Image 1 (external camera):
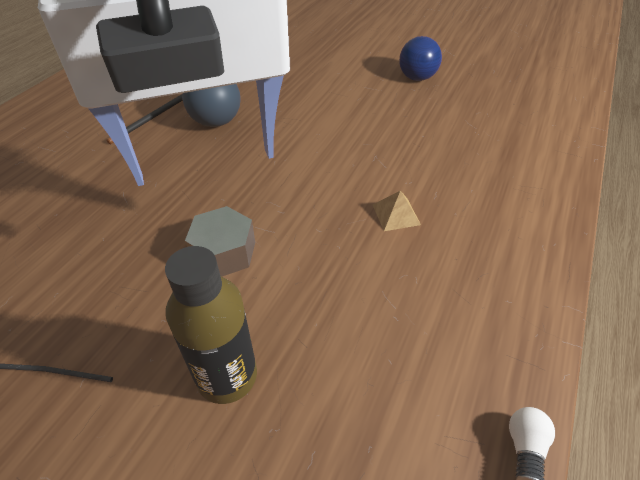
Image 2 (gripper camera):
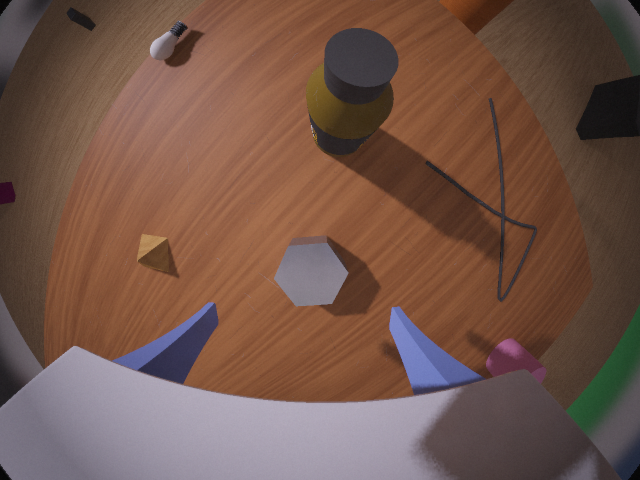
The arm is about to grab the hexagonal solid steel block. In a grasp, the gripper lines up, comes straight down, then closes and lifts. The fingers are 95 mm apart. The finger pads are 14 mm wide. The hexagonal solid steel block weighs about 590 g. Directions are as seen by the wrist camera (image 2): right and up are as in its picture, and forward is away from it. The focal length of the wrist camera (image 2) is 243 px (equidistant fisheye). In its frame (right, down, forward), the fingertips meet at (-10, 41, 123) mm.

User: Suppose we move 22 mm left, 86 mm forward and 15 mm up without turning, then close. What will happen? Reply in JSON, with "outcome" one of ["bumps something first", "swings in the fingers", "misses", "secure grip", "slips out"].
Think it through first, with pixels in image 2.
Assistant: Open fingertips: (232, 268) and (338, 270)
Their height above the table: 18 mm
Way in: a finger hits the hexagonal solid steel block at (339, 281).
Answer: {"outcome": "bumps something first"}

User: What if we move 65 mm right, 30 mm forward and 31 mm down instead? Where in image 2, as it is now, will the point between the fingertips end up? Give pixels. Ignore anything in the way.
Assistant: (398, 343)

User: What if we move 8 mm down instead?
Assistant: (301, 331)

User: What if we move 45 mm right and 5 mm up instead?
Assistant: (385, 308)

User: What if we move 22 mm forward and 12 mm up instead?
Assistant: (303, 287)
